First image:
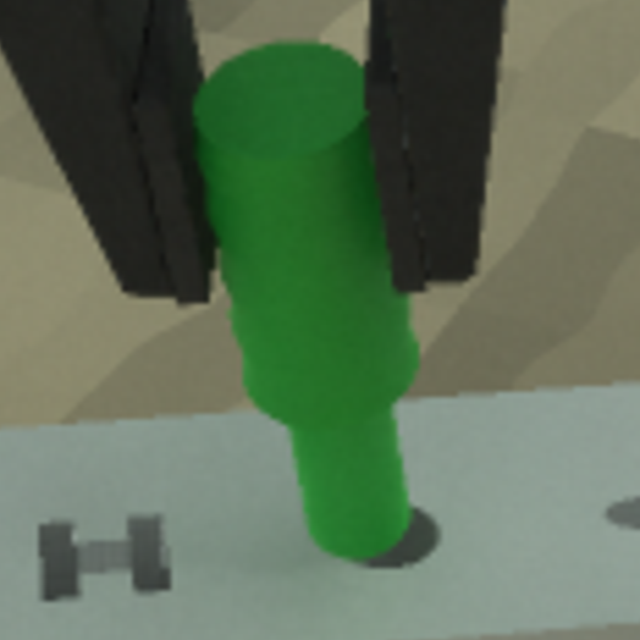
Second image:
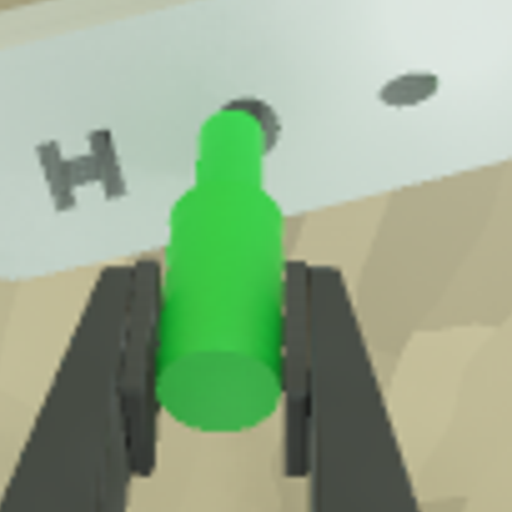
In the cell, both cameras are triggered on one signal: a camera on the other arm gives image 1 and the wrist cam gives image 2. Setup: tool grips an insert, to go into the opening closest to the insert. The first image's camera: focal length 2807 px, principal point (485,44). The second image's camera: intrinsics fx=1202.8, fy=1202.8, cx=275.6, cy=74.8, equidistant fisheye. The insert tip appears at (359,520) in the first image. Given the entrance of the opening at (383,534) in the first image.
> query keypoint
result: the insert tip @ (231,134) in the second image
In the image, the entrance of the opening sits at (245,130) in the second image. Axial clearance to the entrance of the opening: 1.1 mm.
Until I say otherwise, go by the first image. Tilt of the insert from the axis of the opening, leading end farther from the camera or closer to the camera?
Farther

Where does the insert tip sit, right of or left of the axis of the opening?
Left

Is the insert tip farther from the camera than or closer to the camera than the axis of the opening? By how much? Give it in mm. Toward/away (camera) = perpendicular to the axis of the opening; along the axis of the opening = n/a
Farther, 0.1 mm
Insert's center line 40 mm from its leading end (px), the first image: (284,108)
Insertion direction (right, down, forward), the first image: [-0.03, 0.89, 0.45]
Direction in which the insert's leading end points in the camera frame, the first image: [0.09, 0.76, 0.64]
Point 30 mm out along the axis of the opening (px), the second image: (274,244)
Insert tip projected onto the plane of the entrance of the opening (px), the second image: (230,131)
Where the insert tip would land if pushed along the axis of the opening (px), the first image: (359,533)
